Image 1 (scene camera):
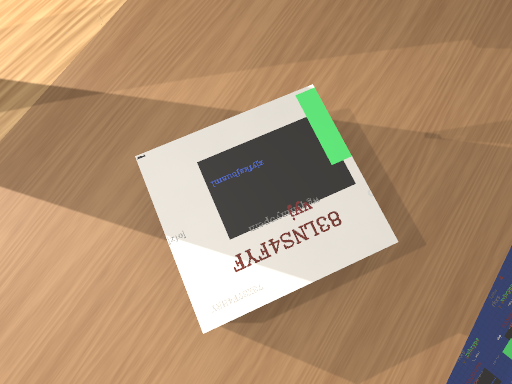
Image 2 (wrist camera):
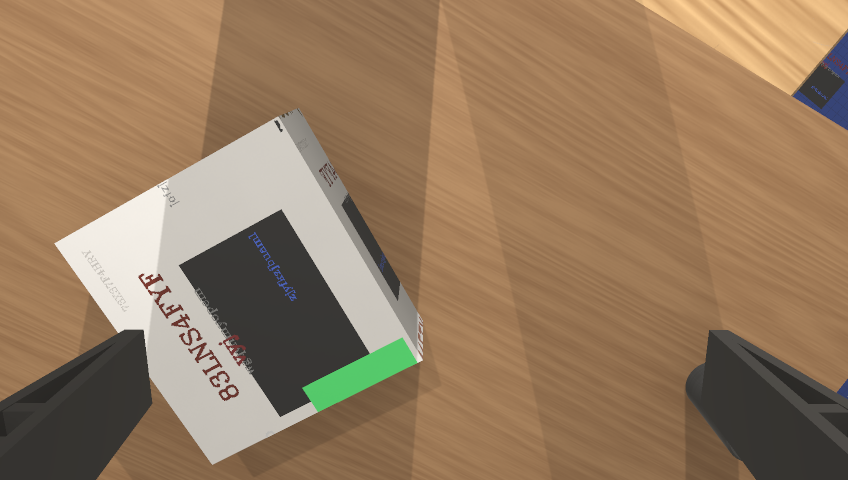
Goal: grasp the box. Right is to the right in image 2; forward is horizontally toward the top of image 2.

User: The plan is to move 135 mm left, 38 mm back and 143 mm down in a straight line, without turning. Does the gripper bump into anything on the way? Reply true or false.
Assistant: false
